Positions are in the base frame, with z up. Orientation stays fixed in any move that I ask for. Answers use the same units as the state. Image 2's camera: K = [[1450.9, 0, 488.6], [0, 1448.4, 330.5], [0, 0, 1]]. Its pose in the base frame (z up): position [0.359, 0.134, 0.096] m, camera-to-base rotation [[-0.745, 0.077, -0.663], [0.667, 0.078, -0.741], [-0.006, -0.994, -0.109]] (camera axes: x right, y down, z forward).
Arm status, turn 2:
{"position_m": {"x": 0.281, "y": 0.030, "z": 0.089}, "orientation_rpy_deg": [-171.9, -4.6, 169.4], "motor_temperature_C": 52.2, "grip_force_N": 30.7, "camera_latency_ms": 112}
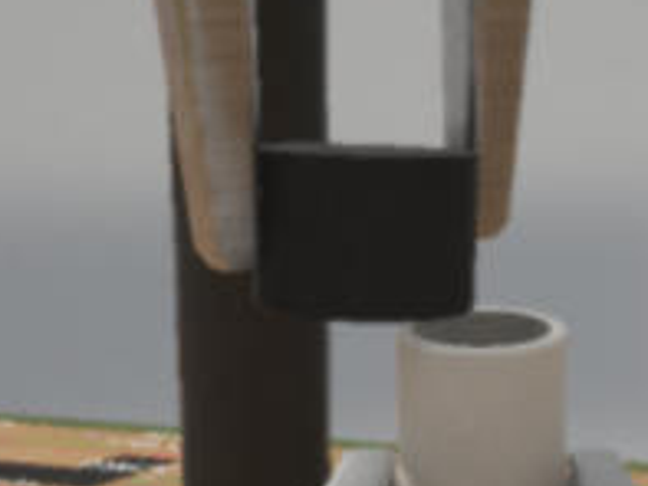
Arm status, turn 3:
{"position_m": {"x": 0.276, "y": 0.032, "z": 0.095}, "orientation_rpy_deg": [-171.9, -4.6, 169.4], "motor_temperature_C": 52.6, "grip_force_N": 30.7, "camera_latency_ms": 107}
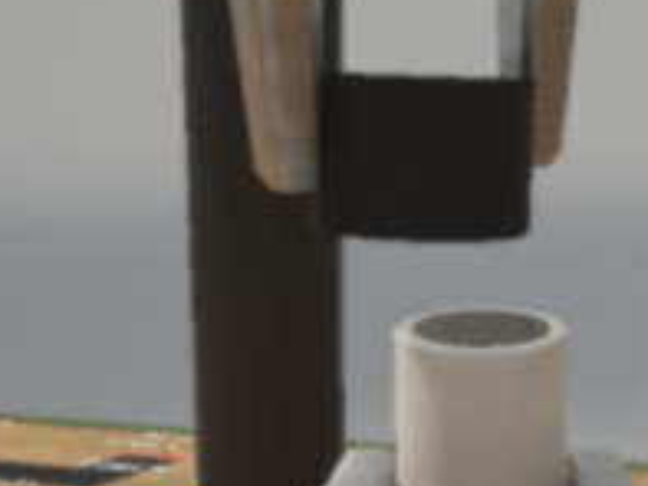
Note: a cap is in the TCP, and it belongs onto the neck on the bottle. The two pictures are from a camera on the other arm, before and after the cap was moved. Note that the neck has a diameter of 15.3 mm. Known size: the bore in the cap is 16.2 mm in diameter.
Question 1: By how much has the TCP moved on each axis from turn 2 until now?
{"x": -0.005, "y": 0.002, "z": 0.006}
